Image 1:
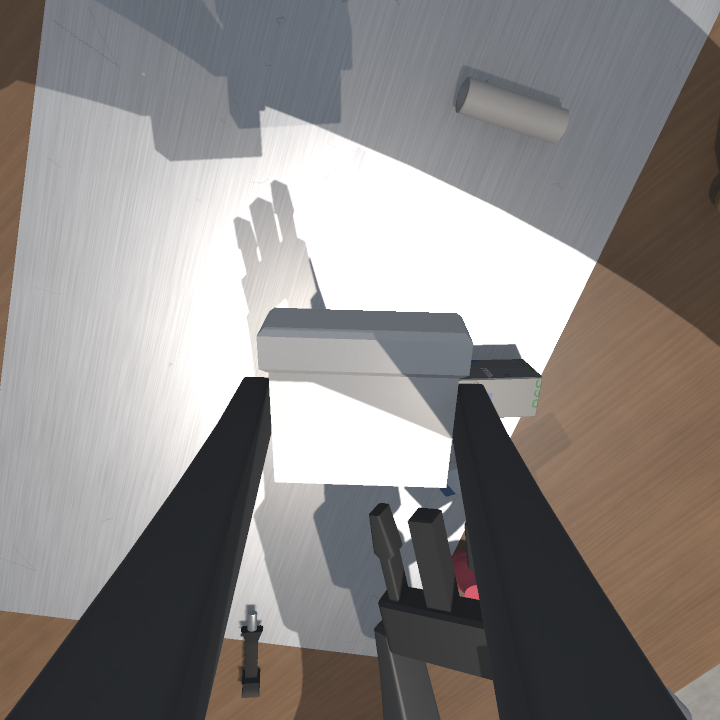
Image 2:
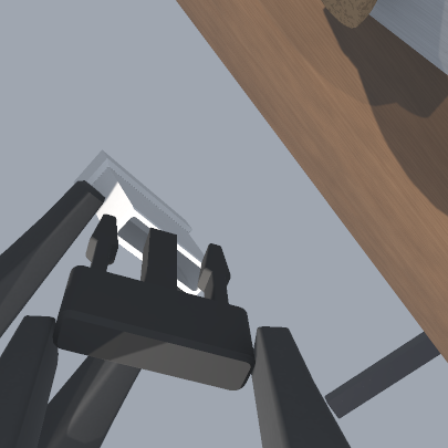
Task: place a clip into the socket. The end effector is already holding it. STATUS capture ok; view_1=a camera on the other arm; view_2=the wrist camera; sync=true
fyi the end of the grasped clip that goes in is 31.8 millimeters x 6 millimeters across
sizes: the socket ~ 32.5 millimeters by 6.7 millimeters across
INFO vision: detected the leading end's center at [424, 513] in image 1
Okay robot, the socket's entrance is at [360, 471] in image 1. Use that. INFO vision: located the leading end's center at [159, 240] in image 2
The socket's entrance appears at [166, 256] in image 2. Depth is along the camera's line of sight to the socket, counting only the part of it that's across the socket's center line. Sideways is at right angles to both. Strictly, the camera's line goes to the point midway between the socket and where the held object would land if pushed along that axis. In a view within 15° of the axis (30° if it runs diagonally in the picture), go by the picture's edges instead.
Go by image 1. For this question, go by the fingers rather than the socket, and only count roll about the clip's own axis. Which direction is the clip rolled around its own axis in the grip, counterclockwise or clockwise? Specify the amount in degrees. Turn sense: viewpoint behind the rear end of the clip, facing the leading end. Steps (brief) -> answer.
Across its leading end, its midline runs from [373, 508] to [481, 519]
Square in the fingers, that would run from [381, 501] to [474, 527]
So it's rolled about 15° clockwise
Final answer: clockwise, 15°
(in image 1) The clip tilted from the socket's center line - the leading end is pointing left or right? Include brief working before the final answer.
Leading end at [424, 513]
30 mm back along its center line: [447, 620]
If it were straight, that would be at [415, 602]
The difference has a component of 31.0 px right
At about 3.92 px/mm, that's 31.0 / 3.92 = 7.9 mm
Its rear end leans asin(7.9 / 30) = 15° that way, so its leading end points left
Final answer: left
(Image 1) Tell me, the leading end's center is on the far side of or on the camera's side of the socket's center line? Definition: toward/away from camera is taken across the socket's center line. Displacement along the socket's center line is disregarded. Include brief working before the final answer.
Image 1: leading end at [424, 513], socket at [360, 471]
Image 2: leading end at [159, 240], socket at [166, 256]
Let g be the gap along the axis, d the offset away from image 1's camera, and s the offset to the right in image 1
s ≈ 15.1 mm
In image 1 it looks 9.4 mm out along the axis: 0.8 g - 0.6 d + 0.05 s = 9.4
In image 2 it looks 0.7 mm across the axis (right is positive): 0.93 d - 0.37 s = 0.7
Solving: g = 15.9 mm, d = 6.8 mm
Final answer: far side
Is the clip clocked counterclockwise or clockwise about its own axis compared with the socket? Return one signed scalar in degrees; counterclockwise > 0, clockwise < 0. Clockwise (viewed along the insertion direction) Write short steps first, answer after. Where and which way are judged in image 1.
Across its leading end, its midline runs from [373, 508] to [481, 519]
Matched to the socket, that would run from [366, 524] to [483, 502]
So it's rolled about 29° counterclockwise
Final answer: 29
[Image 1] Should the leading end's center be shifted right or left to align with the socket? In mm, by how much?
left, 15.1 mm
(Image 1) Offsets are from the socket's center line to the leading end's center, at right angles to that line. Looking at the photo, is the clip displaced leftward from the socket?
No
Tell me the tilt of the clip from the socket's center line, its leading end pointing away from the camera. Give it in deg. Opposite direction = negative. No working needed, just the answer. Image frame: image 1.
12
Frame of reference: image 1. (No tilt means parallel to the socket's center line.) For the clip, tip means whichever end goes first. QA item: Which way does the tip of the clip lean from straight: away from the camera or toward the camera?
The tip leans 12° away from the camera.
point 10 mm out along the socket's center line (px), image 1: [359, 507]
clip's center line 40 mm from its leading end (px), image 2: [154, 350]
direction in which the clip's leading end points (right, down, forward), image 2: [0.03, -0.57, 0.82]
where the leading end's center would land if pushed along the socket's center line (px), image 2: [140, 210]
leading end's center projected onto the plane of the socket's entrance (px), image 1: [429, 458]
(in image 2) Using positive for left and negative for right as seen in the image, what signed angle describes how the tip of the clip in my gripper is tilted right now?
-16°
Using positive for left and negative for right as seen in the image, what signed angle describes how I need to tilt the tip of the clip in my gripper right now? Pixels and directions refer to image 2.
16°
